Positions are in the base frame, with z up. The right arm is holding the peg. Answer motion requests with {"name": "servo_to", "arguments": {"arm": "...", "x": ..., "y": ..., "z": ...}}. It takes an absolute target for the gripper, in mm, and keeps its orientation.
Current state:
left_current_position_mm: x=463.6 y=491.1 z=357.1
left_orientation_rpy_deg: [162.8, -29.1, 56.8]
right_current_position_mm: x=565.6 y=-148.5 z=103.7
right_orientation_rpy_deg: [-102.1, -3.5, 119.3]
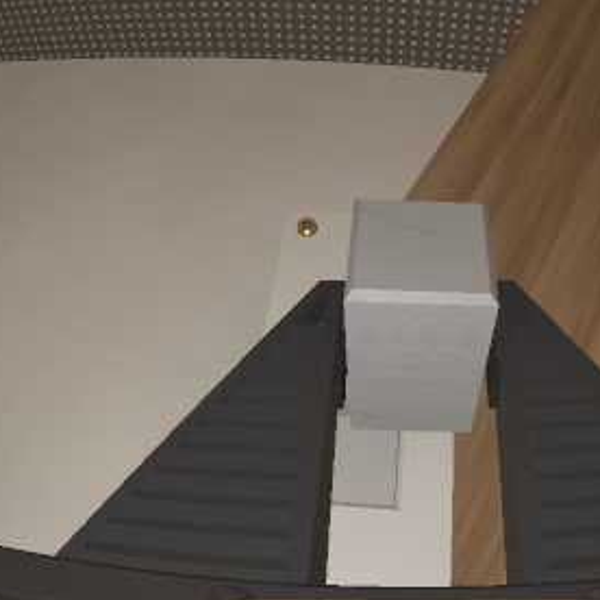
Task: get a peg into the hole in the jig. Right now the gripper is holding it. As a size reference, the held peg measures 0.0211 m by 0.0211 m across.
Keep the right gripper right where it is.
{"name": "servo_to", "arguments": {"arm": "right", "x": 565.6, "y": -148.5, "z": 103.7}}
